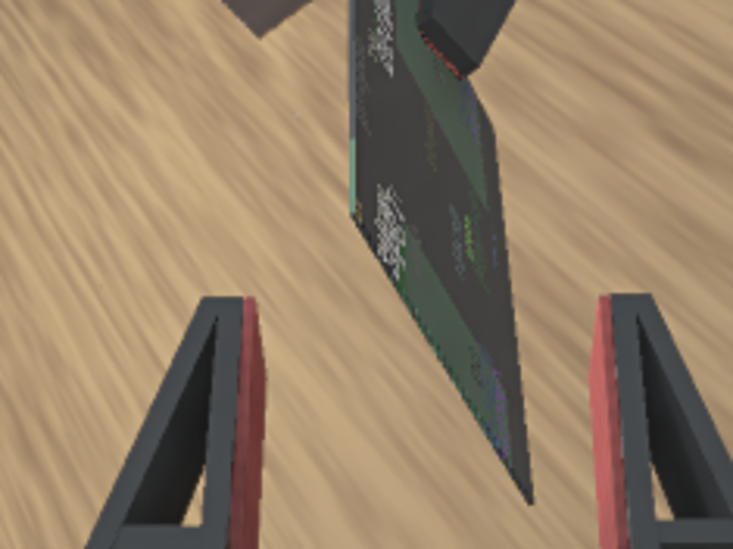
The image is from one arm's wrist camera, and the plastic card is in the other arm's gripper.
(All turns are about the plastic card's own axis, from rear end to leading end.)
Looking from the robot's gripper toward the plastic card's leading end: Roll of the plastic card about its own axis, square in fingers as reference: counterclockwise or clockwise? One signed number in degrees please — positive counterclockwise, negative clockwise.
17
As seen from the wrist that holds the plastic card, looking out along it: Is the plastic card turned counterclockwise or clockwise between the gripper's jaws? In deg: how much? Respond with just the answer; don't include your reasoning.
counterclockwise, 17°
